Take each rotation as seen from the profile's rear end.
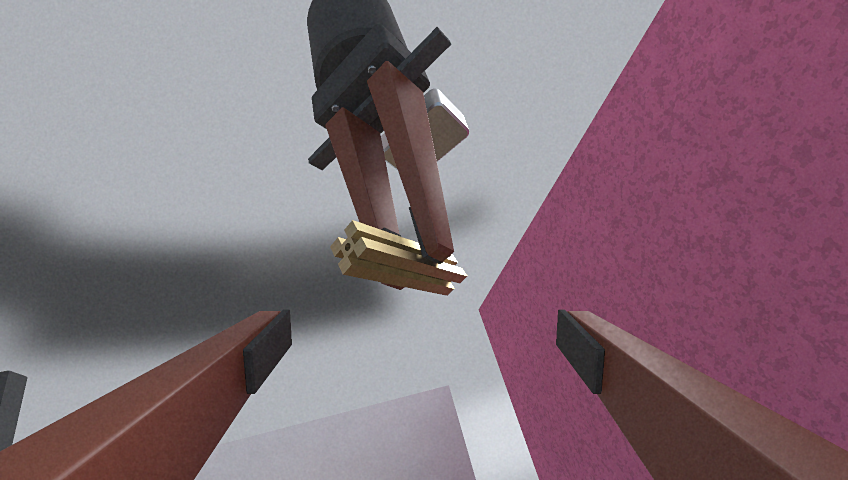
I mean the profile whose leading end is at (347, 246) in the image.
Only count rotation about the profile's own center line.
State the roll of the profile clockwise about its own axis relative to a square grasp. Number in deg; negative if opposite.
12
